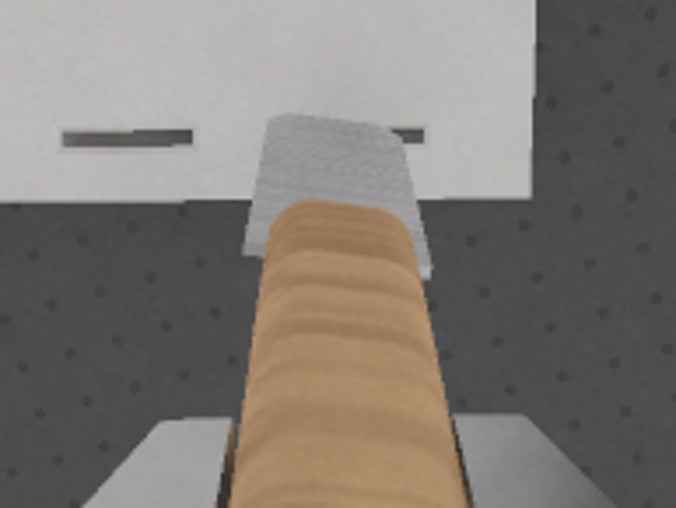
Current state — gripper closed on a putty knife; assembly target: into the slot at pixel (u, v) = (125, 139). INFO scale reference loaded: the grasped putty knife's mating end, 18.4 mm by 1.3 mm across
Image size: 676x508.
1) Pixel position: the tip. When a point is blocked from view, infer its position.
(334, 121)
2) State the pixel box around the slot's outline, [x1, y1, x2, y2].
[59, 130, 192, 148]
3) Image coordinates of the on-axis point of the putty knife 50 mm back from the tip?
(336, 207)
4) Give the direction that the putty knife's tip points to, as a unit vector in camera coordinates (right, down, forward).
[0.01, -0.40, 0.91]
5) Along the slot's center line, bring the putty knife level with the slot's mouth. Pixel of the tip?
(334, 119)
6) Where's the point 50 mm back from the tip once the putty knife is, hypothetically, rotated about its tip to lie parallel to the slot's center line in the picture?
(309, 179)
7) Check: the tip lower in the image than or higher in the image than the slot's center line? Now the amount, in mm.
Higher, 3.1 mm
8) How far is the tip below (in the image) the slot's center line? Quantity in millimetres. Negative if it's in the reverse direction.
-3.1
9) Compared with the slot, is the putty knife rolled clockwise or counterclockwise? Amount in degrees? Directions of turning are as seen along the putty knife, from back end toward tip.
Clockwise, 8.9 degrees
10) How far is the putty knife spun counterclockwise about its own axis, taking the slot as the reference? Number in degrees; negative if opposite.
-8.9
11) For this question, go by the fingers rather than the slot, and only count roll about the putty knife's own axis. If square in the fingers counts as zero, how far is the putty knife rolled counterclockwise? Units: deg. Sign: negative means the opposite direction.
-8.9
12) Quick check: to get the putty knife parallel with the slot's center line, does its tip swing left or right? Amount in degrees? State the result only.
Right, 3.4 degrees
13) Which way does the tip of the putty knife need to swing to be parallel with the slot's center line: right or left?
Right
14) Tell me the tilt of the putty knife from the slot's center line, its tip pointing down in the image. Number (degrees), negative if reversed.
-3.5
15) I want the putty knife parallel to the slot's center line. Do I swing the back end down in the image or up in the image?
Up
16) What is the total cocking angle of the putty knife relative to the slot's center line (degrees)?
4.9 degrees
